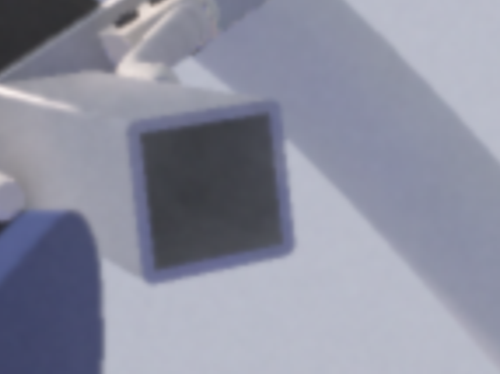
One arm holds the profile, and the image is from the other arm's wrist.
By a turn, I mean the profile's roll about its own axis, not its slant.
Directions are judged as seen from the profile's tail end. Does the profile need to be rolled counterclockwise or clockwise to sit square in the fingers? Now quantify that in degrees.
Clockwise, 26°
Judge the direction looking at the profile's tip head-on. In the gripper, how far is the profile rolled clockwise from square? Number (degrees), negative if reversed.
26
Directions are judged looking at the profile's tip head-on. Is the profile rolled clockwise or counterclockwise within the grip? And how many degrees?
Clockwise, 26°
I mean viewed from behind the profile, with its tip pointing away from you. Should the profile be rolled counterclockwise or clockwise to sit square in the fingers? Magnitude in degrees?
Clockwise, 26°
